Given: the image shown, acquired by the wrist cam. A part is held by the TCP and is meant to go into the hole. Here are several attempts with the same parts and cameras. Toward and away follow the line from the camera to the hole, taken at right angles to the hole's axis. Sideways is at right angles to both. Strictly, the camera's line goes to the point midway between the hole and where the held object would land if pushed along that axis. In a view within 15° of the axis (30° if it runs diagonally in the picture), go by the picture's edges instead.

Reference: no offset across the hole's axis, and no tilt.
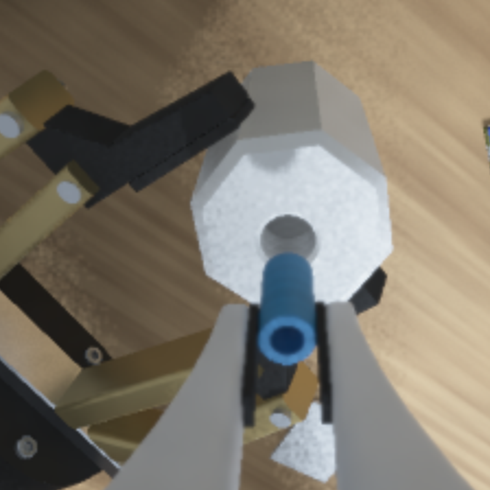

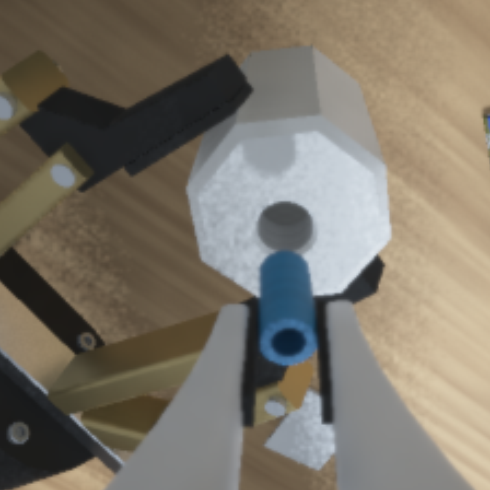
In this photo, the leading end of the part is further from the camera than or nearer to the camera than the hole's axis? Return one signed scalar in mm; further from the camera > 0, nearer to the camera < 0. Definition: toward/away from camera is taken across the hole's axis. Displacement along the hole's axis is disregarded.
2.0
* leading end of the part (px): (284, 272)
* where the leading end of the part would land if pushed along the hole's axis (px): (284, 240)
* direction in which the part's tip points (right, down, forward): [-0.10, -0.48, 0.87]
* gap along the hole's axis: 10.9 mm

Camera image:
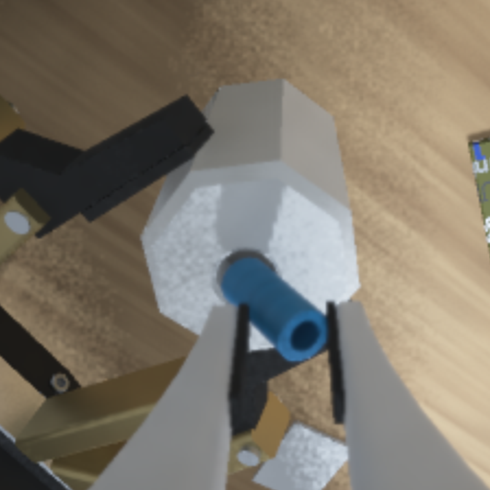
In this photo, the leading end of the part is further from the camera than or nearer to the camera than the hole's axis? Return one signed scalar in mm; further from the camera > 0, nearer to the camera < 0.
-1.6
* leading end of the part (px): (245, 281)
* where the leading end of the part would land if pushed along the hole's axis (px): (246, 270)
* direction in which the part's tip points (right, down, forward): [-0.54, -0.37, 0.76]
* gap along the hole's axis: 3.5 mm

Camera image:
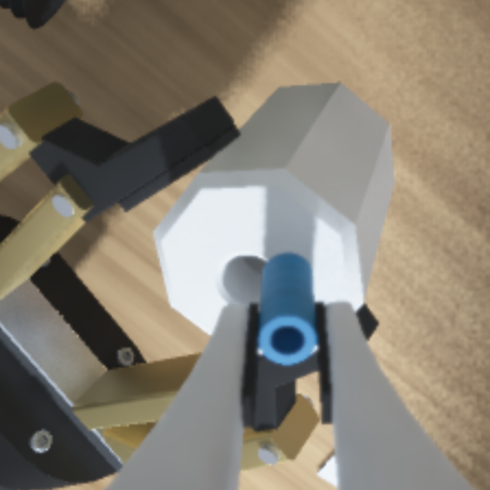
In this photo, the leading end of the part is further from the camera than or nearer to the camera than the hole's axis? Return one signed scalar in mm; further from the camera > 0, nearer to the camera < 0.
-5.0
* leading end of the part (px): (287, 275)
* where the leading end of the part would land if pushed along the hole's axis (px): (289, 272)
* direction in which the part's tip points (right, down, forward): [-0.06, -0.44, 0.90]
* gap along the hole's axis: 1.0 mm

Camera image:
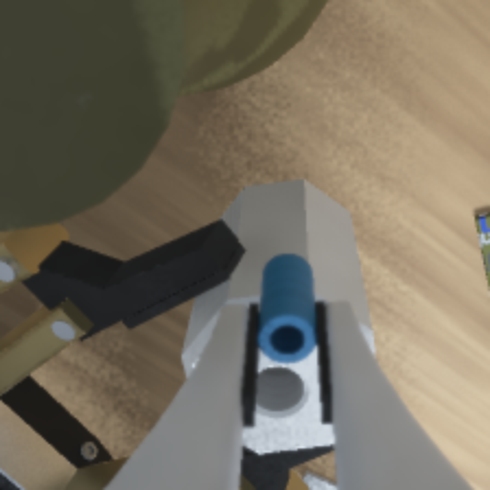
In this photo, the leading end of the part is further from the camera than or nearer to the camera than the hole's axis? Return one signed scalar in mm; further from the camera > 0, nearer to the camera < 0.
-23.6
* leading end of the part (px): (287, 276)
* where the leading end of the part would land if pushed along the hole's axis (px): (287, 266)
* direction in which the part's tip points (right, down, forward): [-0.07, -0.43, 0.90]
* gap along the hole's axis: 3.1 mm

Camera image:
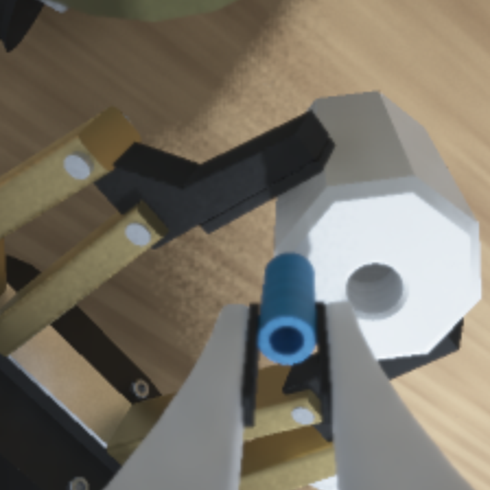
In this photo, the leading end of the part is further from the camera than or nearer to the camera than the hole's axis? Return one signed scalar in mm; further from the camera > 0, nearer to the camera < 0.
-5.7
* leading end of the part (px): (289, 275)
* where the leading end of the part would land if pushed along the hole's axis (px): (289, 268)
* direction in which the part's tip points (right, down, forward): [-0.04, -0.44, 0.89]
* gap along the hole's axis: 2.3 mm

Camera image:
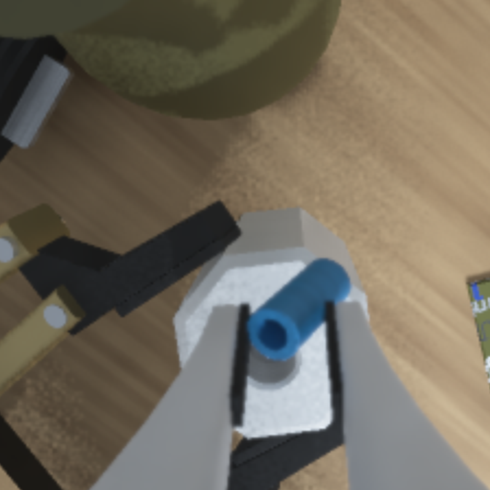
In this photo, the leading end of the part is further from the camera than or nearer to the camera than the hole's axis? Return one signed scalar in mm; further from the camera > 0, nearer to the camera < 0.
-14.8
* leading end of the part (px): (327, 281)
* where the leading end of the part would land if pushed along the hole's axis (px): (324, 269)
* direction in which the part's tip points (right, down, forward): [0.38, -0.35, 0.86]
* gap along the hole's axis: 8.8 mm

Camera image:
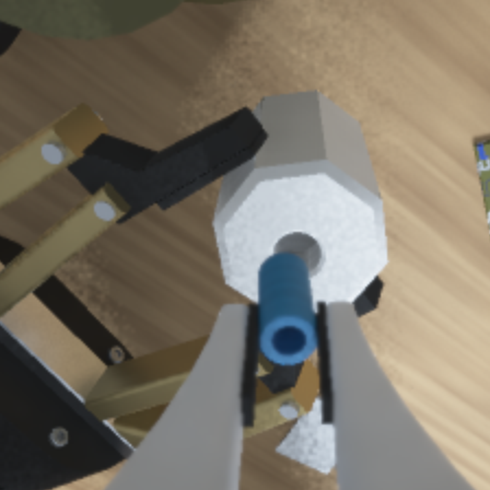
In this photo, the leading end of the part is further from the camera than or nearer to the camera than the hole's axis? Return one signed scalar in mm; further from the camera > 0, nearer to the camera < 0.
-10.4
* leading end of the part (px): (283, 275)
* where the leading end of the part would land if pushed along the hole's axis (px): (284, 205)
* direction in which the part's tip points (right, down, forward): [-0.11, -0.45, 0.89]
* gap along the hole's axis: 27.0 mm
